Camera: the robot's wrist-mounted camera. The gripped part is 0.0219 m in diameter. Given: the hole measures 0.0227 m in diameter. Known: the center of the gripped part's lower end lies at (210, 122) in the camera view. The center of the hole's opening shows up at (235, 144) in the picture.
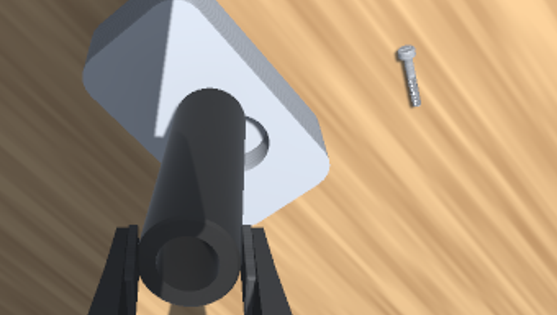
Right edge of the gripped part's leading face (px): (245, 120)
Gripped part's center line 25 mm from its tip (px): (204, 154)
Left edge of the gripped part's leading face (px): (174, 123)
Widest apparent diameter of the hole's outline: 69 px
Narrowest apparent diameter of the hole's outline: 58 px
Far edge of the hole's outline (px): (236, 172)
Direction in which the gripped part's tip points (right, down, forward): [0.08, -0.41, 0.91]
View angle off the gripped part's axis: 21°
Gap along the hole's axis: 10.8 mm
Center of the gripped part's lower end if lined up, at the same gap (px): (236, 162)
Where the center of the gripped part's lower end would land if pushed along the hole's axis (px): (209, 104)

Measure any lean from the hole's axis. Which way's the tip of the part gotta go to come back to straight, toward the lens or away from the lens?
Toward

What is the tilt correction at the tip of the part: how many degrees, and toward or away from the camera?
10° toward the camera

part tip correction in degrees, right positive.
-4

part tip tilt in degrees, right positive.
4

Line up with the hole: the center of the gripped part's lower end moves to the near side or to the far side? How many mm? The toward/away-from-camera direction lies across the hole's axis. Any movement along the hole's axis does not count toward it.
15.6 mm to the far side
